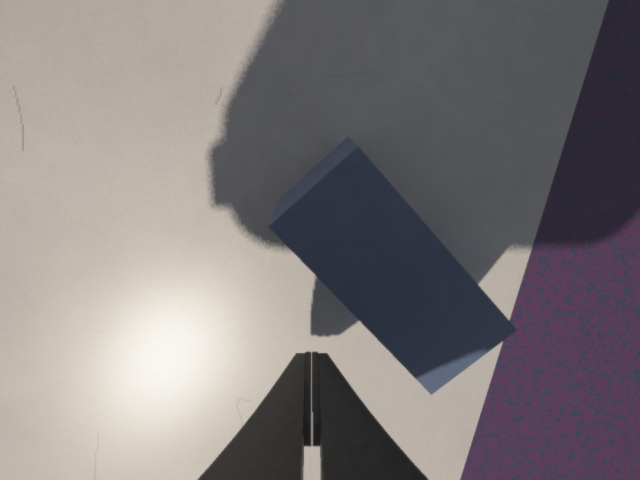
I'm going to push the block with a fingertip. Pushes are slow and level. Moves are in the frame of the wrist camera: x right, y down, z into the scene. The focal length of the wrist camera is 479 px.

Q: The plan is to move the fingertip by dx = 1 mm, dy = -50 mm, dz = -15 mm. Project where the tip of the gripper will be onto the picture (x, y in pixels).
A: (313, 185)

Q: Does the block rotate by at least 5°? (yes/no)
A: yes

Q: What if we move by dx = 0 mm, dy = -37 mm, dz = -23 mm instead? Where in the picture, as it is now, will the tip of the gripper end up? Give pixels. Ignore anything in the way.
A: (309, 236)

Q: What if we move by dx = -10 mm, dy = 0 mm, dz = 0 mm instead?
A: (276, 361)
